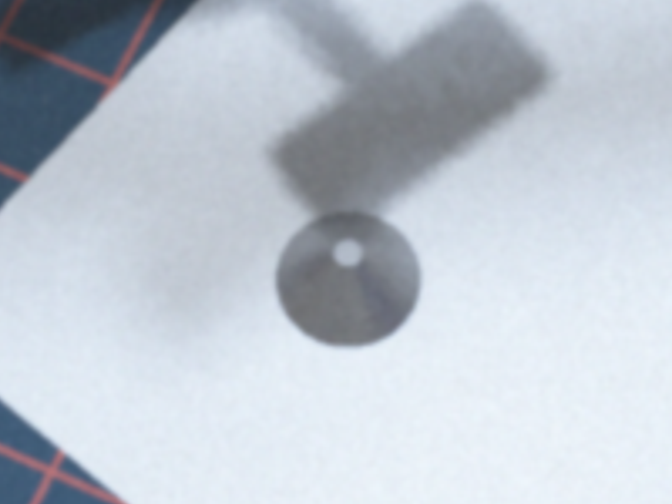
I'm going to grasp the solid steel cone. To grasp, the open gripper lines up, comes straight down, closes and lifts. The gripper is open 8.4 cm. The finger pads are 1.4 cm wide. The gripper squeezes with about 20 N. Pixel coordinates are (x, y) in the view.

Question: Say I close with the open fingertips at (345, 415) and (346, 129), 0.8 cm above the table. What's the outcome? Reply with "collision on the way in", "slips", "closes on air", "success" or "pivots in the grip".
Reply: slips
